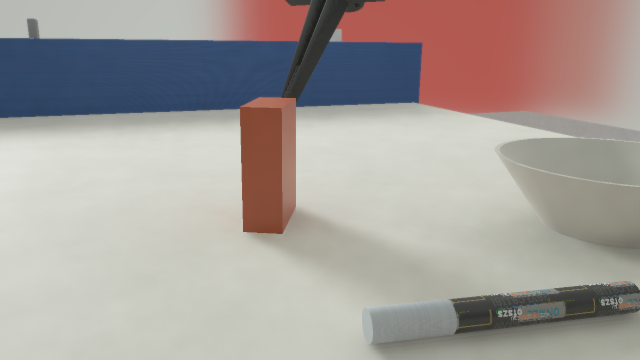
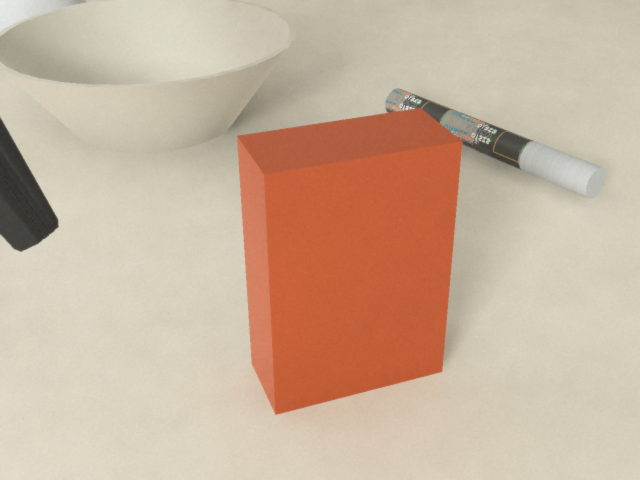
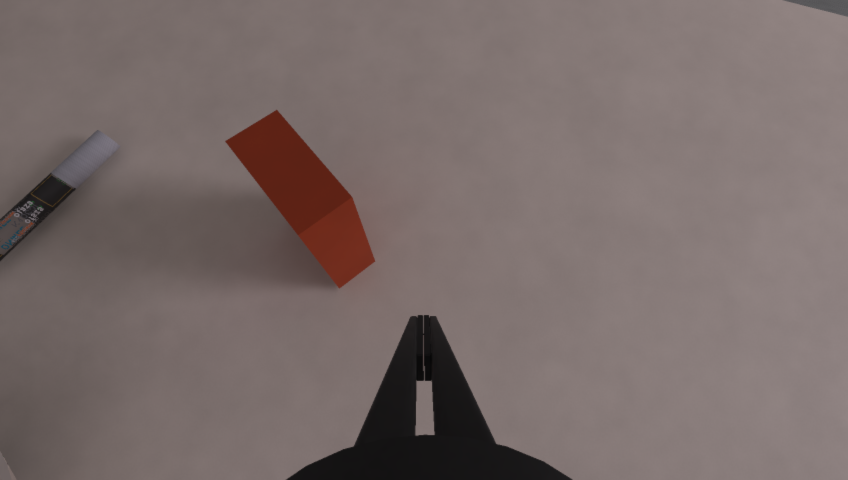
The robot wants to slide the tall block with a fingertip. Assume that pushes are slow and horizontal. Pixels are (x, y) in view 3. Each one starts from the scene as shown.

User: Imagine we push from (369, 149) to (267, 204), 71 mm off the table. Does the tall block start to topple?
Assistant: Yes

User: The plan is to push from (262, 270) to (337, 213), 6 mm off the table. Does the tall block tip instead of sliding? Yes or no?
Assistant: No

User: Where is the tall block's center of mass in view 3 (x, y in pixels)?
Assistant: (312, 210)

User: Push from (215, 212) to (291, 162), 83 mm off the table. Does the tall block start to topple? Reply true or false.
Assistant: true

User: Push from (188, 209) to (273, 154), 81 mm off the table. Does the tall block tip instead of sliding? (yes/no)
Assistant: yes

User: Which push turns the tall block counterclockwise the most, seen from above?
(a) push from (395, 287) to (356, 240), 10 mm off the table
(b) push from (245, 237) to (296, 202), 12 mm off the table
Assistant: (a)
